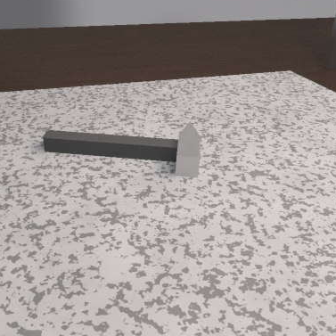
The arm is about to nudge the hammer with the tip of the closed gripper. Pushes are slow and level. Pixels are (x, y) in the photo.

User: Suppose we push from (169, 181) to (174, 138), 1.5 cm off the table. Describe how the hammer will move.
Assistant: It slides, and turns clockwise by about 35° (seen from above).
